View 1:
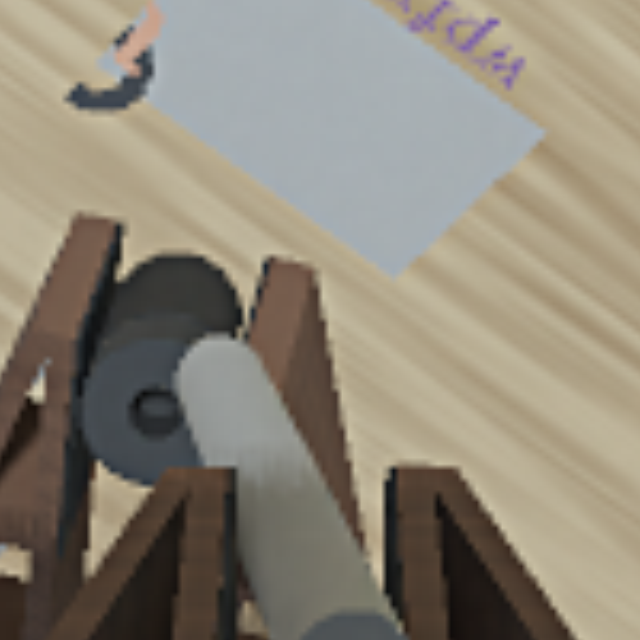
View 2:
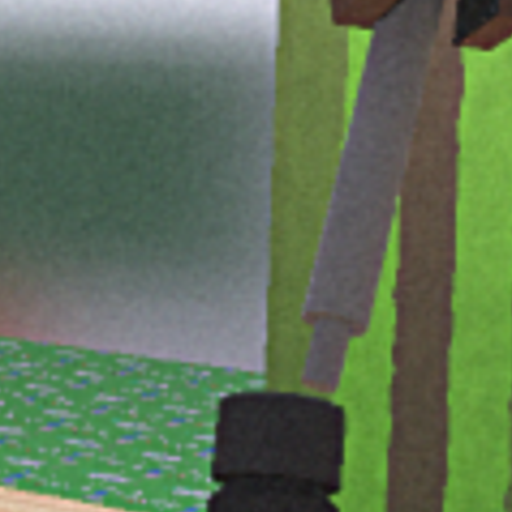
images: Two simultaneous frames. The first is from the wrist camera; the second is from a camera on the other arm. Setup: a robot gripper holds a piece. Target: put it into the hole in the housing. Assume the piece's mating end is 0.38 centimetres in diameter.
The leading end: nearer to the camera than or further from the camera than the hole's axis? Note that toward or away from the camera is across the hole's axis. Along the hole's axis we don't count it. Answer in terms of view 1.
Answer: nearer

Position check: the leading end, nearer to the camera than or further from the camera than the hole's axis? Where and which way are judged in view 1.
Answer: nearer

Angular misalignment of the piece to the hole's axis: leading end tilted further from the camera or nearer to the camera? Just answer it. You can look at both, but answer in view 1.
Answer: further

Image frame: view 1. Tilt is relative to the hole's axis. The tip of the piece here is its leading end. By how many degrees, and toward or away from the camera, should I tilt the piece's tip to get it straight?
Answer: 3 degrees, toward the camera.

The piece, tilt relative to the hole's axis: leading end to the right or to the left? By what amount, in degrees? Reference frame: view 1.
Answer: left, 8 degrees

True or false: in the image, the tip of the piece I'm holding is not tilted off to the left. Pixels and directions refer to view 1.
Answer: False
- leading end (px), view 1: (210, 359)
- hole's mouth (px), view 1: (155, 414)
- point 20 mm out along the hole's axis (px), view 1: (139, 491)
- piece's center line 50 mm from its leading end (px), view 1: (301, 559)
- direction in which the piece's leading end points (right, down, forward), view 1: [-0.17, -0.06, 0.98]
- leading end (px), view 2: (319, 386)
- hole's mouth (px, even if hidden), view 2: (283, 404)
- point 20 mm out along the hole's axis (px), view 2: (301, 210)
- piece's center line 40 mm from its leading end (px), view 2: (401, 45)
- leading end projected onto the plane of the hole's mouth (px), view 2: (316, 420)
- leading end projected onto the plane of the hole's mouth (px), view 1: (212, 348)
